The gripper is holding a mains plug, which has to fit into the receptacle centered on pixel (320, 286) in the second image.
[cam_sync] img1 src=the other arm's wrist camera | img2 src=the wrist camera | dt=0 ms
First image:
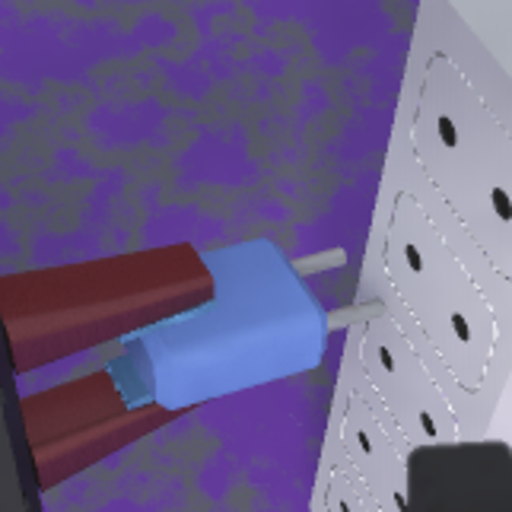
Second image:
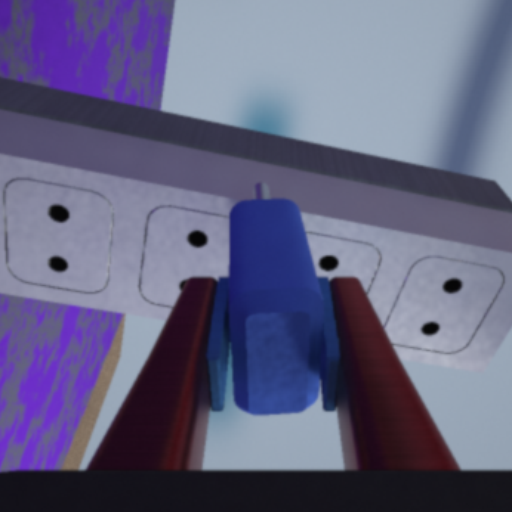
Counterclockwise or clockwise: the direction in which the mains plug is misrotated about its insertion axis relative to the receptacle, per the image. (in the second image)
counterclockwise
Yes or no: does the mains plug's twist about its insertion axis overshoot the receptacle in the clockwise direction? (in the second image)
No
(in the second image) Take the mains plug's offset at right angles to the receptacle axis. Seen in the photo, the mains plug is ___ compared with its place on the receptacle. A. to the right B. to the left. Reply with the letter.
B
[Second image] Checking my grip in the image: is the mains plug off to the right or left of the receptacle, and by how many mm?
Left, 16.9 mm
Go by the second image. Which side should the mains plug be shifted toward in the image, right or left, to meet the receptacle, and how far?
Right, 16.9 mm
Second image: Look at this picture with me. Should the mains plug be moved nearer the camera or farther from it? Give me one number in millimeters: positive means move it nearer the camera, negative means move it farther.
-28.0 mm
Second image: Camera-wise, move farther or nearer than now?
Farther
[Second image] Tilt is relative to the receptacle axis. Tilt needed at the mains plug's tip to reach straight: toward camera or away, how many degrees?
Toward, 2°
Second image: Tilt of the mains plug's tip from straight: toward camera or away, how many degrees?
Away, 2°
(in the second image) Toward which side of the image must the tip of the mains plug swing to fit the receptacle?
Right
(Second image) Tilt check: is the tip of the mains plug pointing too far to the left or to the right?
left
